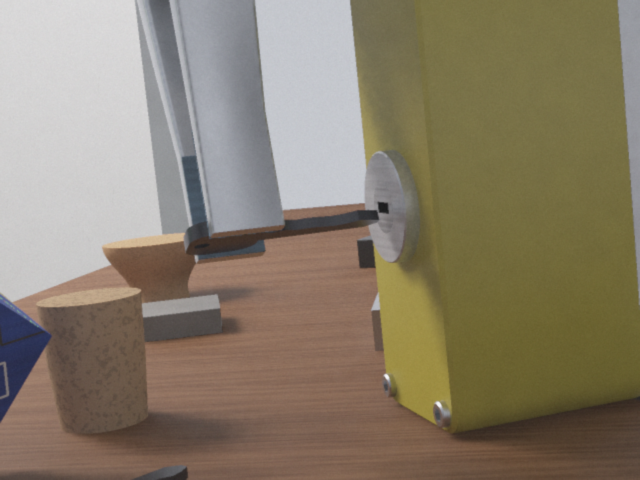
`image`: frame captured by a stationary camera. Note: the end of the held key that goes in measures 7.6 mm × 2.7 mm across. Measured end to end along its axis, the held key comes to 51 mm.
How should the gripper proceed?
Roll the held key 20° clockwise, as seen from its rear end. Move the held key 0.002 m up in the image. Then guide it straight in.
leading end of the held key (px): (377, 216)
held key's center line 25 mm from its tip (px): (285, 228)
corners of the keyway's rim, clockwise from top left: (377, 201), (388, 202), (389, 214), (378, 212)
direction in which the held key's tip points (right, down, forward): [0.95, -0.13, 0.28]
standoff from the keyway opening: 0.002 m
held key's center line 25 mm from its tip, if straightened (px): (285, 228)
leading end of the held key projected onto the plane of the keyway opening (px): (384, 215)
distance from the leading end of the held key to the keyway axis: 0.002 m
